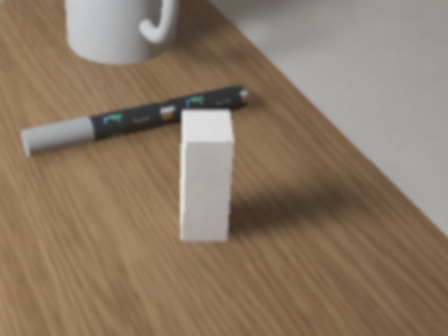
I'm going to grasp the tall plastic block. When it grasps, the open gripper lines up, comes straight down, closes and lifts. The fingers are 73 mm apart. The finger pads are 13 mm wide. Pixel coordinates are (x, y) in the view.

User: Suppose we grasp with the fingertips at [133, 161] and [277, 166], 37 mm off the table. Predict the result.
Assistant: It's held firmly, and lifts cleanly.
